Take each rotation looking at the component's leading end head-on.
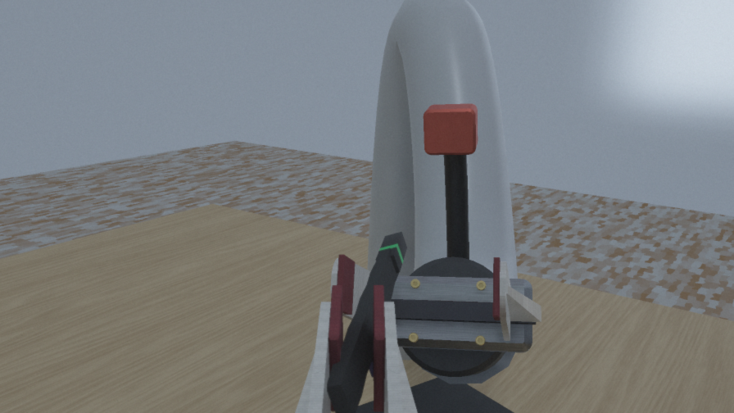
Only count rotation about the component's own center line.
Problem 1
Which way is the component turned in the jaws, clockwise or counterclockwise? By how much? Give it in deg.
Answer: Clockwise, 19 degrees

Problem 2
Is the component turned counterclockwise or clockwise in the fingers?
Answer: Clockwise
